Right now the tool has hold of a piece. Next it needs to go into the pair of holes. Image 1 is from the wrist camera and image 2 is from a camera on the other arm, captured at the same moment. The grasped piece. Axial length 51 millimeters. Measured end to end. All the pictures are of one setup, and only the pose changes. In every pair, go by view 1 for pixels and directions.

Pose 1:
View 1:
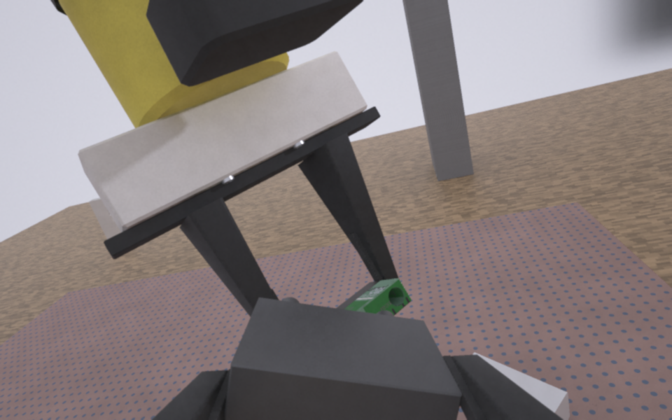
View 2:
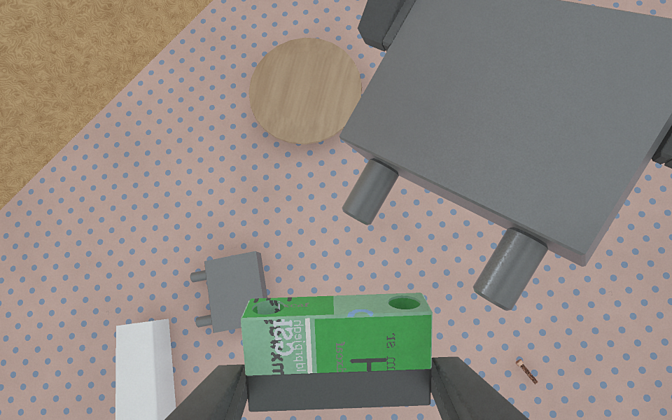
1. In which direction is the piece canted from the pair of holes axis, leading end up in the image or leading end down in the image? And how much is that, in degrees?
24 degrees up
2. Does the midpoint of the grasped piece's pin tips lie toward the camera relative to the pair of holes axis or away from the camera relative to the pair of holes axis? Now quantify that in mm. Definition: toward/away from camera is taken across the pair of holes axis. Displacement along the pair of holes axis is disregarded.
21.0 mm toward
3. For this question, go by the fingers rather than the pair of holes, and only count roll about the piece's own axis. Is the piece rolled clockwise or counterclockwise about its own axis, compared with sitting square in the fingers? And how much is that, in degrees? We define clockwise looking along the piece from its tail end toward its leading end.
12 degrees clockwise
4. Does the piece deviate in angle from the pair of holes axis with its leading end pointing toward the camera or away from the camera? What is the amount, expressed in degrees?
23 degrees away
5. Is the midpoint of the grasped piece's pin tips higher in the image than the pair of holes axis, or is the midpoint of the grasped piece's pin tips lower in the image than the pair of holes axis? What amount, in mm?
2.1 mm higher

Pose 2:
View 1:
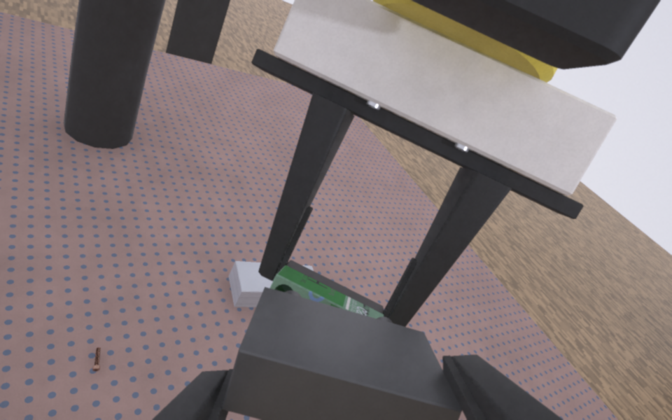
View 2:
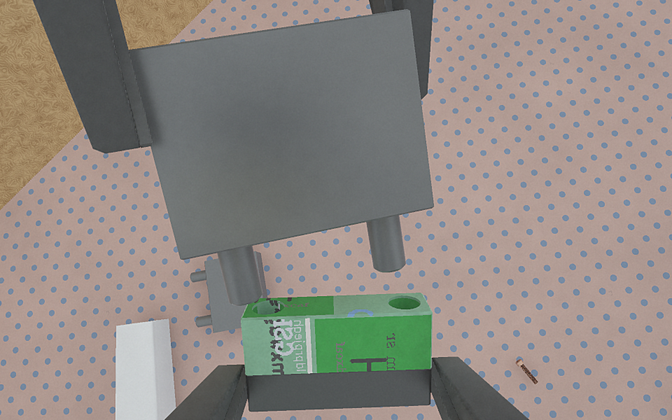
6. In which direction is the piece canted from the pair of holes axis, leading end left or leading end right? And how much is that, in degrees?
8 degrees left
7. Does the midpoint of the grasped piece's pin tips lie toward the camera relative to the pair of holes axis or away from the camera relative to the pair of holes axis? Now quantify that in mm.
5.3 mm toward
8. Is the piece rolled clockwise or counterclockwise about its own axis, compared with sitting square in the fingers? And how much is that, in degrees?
20 degrees clockwise
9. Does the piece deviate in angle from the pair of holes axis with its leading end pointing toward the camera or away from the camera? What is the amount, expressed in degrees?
1 degree toward
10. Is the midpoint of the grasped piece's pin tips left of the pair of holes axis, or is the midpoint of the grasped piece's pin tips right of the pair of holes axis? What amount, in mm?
4.3 mm right

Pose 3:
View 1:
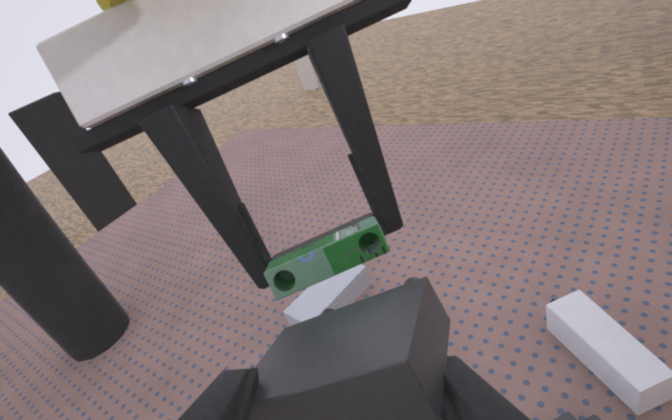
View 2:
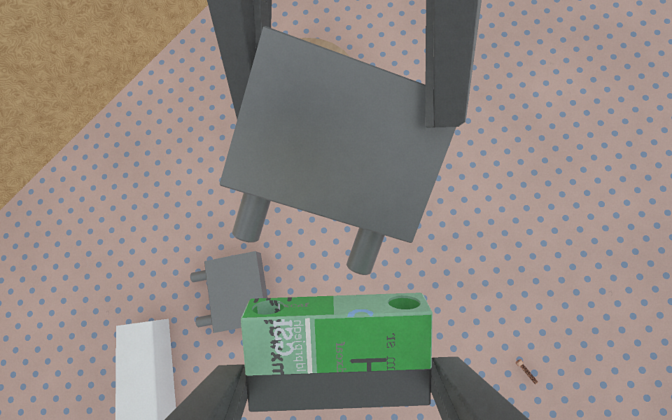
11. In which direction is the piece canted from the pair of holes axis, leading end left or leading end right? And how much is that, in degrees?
19 degrees right
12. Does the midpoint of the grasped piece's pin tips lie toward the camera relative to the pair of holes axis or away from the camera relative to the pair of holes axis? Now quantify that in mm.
13.6 mm away
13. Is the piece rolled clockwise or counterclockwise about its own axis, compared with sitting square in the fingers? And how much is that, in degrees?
27 degrees counterclockwise
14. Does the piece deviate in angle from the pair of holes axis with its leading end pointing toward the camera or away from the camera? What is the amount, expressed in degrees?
7 degrees toward
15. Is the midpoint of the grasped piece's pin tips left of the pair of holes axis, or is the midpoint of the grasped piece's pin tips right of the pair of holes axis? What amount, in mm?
13.3 mm right

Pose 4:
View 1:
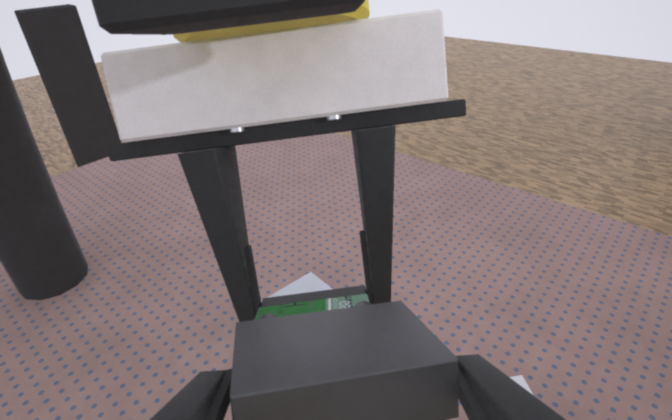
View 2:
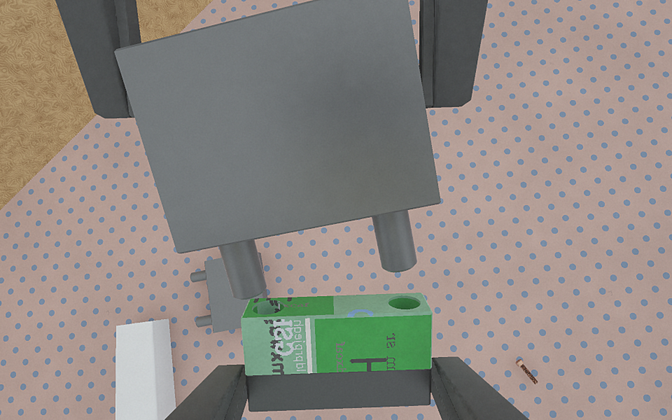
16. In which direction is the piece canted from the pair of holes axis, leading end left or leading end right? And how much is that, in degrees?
10 degrees left
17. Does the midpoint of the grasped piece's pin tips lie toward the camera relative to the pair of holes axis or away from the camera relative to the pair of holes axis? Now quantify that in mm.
9.7 mm toward
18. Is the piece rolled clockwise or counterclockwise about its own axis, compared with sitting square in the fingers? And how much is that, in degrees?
0 degrees
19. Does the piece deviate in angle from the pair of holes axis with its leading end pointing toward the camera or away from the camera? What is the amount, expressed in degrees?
2 degrees away
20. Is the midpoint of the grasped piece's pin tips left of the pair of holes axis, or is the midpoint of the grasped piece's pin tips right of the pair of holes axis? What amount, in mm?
0.6 mm right

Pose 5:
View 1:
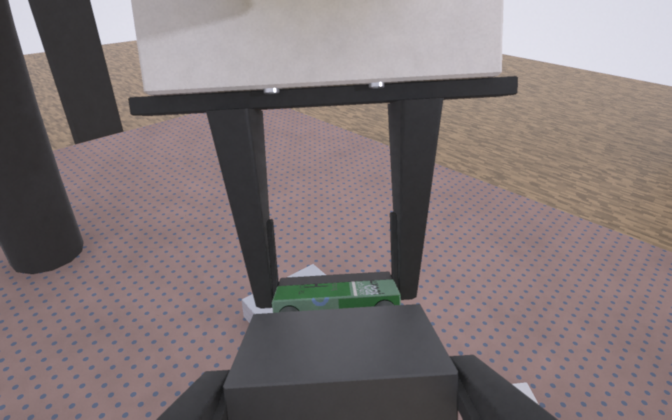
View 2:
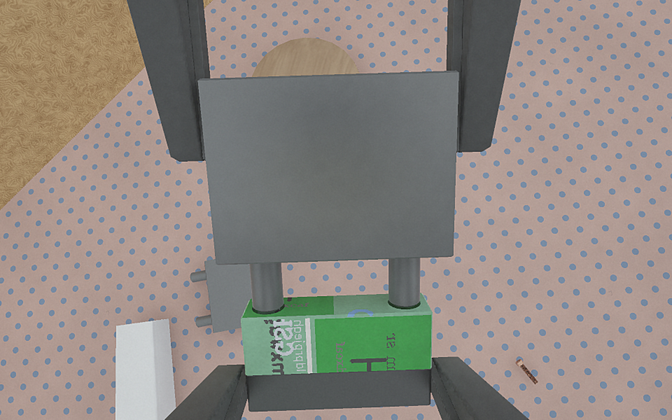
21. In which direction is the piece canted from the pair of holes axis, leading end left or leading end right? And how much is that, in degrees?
0 degrees
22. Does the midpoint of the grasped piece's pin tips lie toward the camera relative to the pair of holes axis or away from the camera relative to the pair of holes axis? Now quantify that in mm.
0.0 mm
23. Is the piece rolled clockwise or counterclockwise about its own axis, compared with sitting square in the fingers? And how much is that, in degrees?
0 degrees
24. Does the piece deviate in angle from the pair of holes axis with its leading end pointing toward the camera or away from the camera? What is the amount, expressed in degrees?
0 degrees
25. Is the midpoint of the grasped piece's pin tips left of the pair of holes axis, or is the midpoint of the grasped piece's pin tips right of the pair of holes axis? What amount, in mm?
0.0 mm

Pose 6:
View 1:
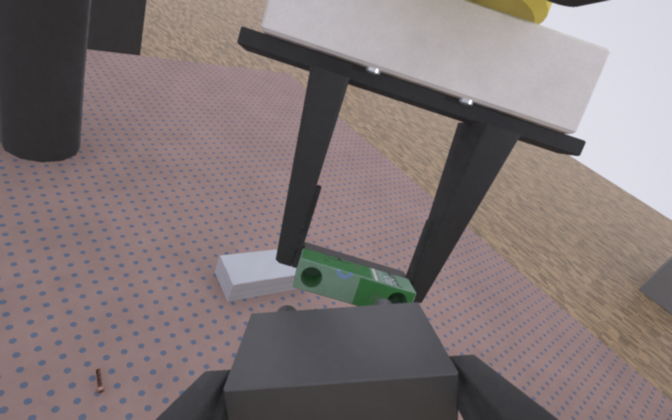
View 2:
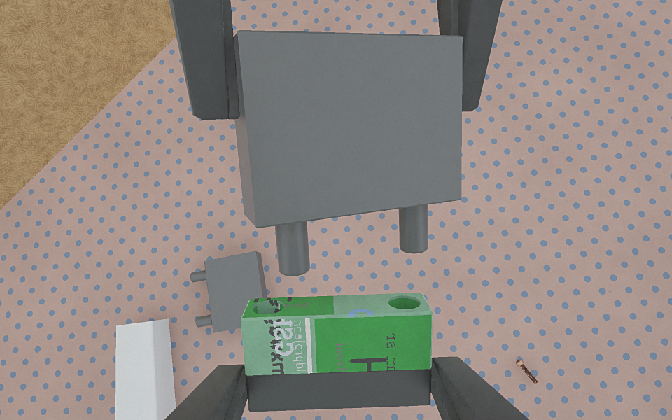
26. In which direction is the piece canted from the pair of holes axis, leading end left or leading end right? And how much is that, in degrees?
1 degree left
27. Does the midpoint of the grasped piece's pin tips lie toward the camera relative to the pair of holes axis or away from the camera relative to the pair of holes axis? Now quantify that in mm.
3.4 mm away
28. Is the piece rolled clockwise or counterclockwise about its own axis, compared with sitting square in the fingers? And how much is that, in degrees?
0 degrees
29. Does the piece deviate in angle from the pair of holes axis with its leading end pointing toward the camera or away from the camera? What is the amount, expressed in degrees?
1 degree toward
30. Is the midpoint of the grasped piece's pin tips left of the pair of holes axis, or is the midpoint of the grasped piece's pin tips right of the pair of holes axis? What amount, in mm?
7.6 mm left
